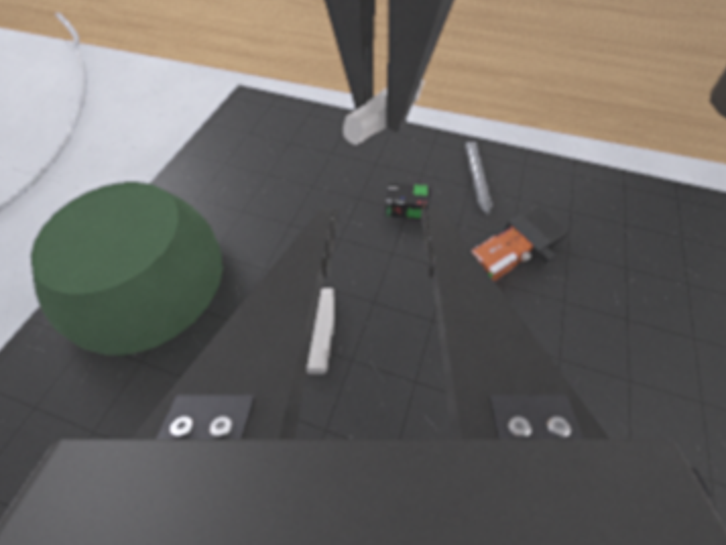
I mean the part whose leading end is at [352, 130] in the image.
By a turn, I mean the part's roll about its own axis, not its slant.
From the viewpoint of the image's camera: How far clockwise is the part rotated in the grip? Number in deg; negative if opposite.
8.9
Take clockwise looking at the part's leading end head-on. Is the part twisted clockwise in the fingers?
yes
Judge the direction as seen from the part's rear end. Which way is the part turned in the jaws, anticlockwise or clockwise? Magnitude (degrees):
anticlockwise, 8.9 degrees
